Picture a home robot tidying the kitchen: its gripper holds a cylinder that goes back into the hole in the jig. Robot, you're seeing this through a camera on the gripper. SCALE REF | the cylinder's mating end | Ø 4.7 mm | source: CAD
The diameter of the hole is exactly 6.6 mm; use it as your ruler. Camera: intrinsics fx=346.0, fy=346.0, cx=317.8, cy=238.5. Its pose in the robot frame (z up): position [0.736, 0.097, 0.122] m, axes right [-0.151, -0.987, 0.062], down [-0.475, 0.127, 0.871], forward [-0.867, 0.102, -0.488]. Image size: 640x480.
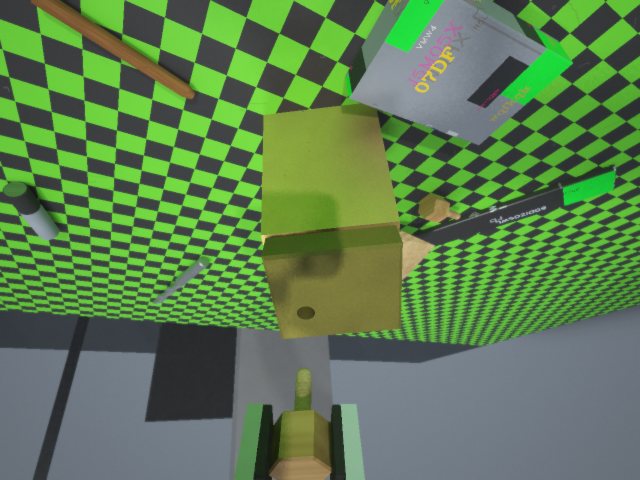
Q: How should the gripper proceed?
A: It's lined up and straight, so push it straight in.

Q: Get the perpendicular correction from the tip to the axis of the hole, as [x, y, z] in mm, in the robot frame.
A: [0.2, -0.1, -0.1]

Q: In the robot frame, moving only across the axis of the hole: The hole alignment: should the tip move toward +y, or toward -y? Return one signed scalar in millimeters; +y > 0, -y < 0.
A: -0.1

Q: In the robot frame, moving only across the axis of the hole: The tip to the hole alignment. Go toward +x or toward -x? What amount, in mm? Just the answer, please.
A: 0.2 mm +x

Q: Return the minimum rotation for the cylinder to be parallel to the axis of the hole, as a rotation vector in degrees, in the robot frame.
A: [1, 0, 0]

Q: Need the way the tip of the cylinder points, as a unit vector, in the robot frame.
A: [-0.47, 0.02, -0.88]
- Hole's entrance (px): [305, 313]
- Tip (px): [304, 369]
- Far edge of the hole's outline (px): [305, 319]
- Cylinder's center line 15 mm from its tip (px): [302, 417]
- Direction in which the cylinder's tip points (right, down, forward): [0.00, -0.55, 0.84]
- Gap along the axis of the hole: 23.5 mm
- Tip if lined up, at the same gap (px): [304, 368]
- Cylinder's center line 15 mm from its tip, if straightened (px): [302, 417]
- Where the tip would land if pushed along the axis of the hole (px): [305, 313]
